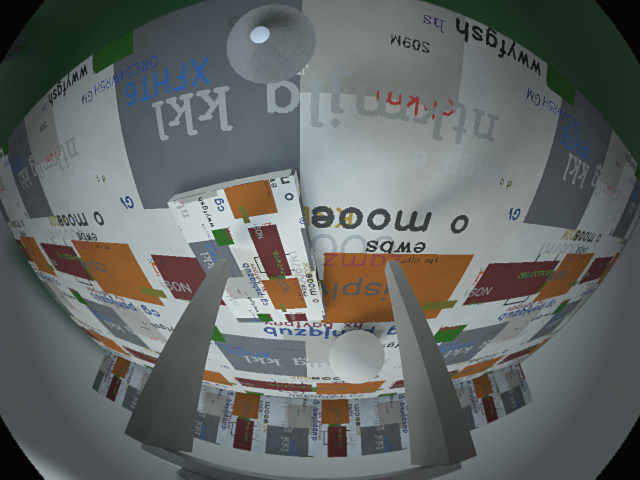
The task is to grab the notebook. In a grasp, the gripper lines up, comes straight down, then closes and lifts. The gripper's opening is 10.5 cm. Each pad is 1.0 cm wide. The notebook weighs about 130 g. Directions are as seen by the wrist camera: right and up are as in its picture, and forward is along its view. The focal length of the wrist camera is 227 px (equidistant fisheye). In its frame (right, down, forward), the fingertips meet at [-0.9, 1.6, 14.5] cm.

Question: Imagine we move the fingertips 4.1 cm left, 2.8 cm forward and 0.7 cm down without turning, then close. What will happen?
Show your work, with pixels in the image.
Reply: Open fingertips: [199, 267] and [323, 270]
Their height above the table: 0.9 cm
Way in: clear.
The fingers overlap it by 0.3 cm from their tips.
Width at the pads: 9.4 cm
Once gripped, the pads press on it about 10° from head-on.
Weight: about 130 g
Center of mass: [257, 267], 0.1 cm horizontally from the middle of where it's gripped
The pads can hold that.
Answer: It's held firmly, and lifts cleanly.

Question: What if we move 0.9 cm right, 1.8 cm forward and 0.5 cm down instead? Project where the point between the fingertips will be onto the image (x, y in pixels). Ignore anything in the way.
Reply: [320, 270]

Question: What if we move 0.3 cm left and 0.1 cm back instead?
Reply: [300, 265]
